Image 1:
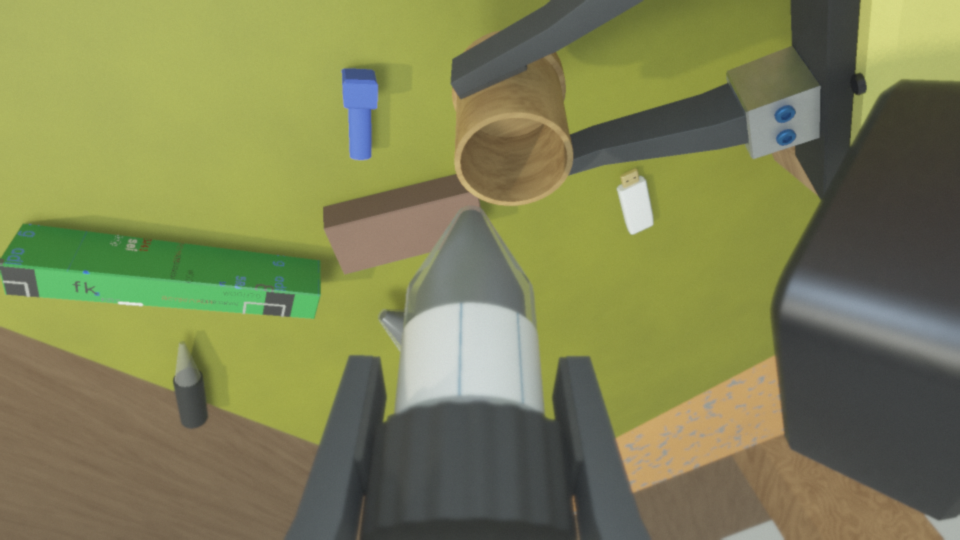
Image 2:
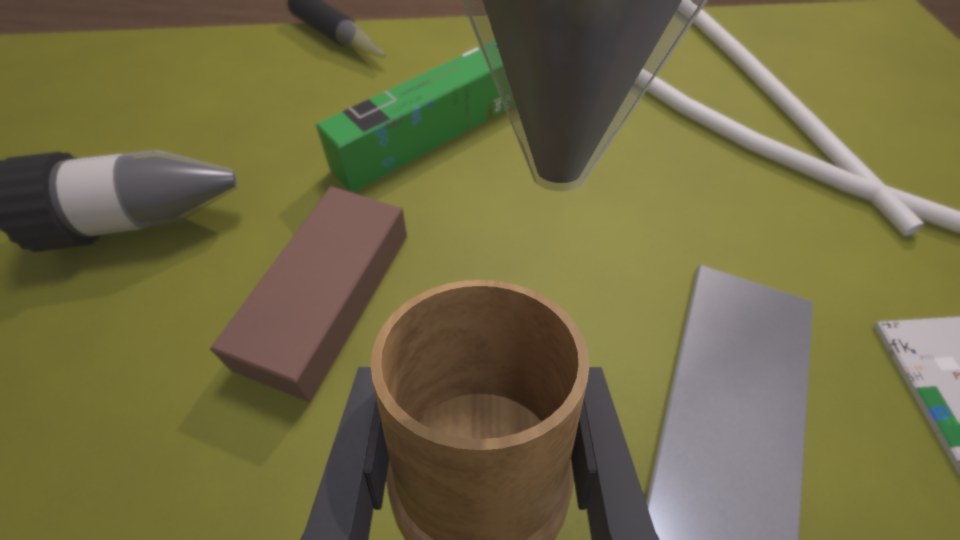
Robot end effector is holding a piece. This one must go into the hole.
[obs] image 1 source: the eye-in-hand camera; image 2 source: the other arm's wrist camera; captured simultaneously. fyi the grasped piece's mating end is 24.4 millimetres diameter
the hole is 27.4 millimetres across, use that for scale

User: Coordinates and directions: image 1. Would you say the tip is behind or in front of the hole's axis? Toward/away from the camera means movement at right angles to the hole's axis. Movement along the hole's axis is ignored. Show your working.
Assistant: Image 1: tip at (471, 215), hole at (513, 163)
Image 2: tip at (558, 177), hole at (480, 351)
Let g be the gap along the axis, d the offset away from image 1's camera, and s the offset to the right in image 1
s ≈ -10.4 mm
In image 1 it looks 10.4 mm out along the axis: 0.65 g + 0.76 d + 0.05 s = 10.4
In image 2 it looks 9.5 mm across the axis (right is positive): -0.91 d - 0.41 s = 9.5
Solving: g = 23.5 mm, d = -5.8 mm
So: in front

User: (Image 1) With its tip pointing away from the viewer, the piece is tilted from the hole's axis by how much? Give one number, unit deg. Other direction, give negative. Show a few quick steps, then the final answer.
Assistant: If it were straight, the piece would be seen about 46° from end-on
It's seen about 46° from end-on
Its tail end leans 46 - 46 = 0°
So: 0

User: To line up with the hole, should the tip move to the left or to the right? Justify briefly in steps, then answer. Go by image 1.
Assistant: Tip at (471, 215), hole at (513, 163)
Gap along the axis ≈ 23.5 mm
Pushed straight in, it lands at (471, 147)
Its miss has a component of 41.4 px to the left
Scale that way ≈ 3.97 px/mm
Offset = 41.4 / 3.97 = 10.4 mm
So: right
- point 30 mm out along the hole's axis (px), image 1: (519, 253)
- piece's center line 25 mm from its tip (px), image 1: (470, 310)
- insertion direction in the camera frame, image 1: [-0.01, -0.79, 0.62]
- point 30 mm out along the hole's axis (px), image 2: (480, 157)
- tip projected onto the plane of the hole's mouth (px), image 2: (542, 314)
